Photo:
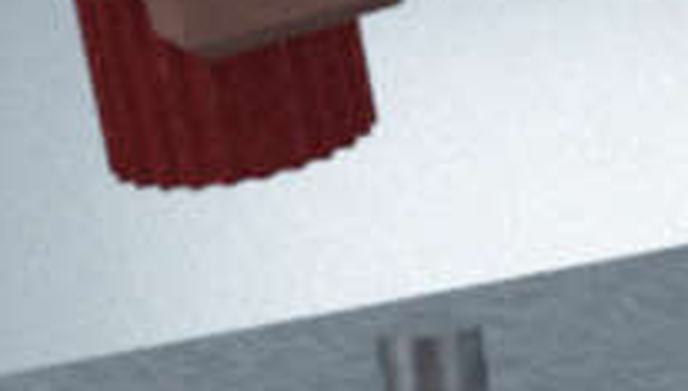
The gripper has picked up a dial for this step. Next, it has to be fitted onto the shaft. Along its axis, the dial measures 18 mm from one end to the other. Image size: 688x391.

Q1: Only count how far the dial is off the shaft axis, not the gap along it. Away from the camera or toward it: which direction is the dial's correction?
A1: Toward the camera.

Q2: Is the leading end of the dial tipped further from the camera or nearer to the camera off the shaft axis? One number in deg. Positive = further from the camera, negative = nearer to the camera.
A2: 9

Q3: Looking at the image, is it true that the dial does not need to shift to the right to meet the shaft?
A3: No

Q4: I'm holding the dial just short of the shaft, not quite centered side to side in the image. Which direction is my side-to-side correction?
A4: Rightward.

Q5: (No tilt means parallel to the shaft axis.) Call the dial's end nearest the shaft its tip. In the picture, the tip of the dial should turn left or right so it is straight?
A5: left

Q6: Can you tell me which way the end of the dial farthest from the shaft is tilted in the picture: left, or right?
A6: Left

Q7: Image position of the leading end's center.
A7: (244, 143)

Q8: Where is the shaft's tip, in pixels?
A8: (428, 327)

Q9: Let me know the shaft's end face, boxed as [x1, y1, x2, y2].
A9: [374, 315, 481, 339]

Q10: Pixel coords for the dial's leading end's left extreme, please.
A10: (119, 167)

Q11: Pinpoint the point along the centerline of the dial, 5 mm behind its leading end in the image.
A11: (230, 74)

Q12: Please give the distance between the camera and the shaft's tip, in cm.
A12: 33.1 cm

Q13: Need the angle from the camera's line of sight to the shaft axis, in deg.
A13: 79

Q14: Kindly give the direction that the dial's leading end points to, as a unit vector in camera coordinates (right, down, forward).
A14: [0.16, 0.94, 0.30]

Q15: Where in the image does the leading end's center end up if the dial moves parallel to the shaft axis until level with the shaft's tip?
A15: (267, 330)

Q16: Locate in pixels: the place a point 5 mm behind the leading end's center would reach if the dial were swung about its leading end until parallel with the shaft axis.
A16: (235, 71)

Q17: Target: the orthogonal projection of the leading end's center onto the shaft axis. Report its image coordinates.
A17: (405, 137)
